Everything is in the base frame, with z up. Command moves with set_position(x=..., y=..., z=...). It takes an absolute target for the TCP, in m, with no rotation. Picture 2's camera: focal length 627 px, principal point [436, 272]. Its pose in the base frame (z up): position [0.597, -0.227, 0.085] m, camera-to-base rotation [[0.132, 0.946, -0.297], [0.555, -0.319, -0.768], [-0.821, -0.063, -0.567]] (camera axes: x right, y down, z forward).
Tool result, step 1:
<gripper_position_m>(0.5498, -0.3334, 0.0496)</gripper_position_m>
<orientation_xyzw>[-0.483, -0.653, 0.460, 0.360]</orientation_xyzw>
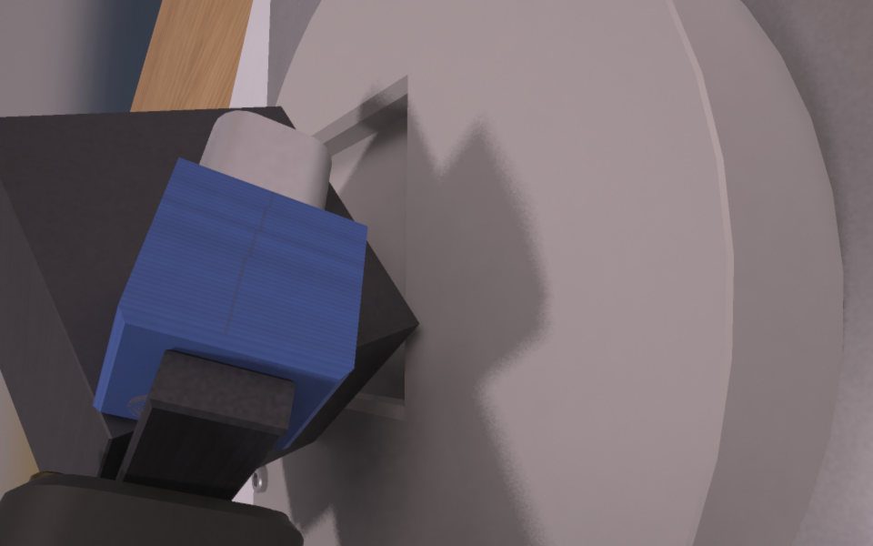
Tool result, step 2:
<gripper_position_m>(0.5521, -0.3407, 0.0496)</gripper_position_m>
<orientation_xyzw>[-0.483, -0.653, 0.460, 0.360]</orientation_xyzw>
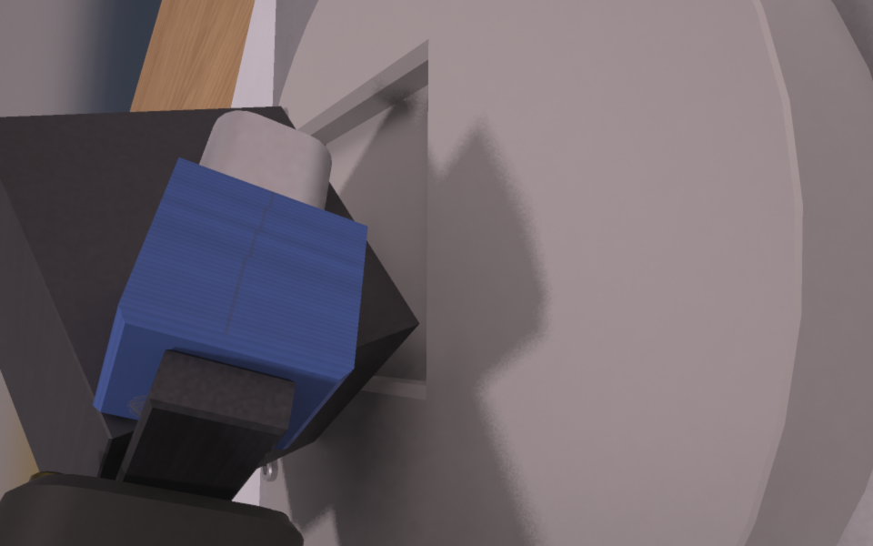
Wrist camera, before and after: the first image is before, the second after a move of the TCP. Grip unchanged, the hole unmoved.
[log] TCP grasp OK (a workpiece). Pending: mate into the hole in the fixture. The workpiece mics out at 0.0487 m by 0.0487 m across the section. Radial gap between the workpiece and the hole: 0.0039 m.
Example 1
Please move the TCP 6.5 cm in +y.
set_position(x=0.5521, y=-0.2757, z=0.0496)
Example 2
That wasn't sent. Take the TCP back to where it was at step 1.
set_position(x=0.5498, y=-0.3334, z=0.0496)
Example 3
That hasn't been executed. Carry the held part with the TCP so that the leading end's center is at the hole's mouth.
set_position(x=0.5427, y=-0.3361, z=0.0412)
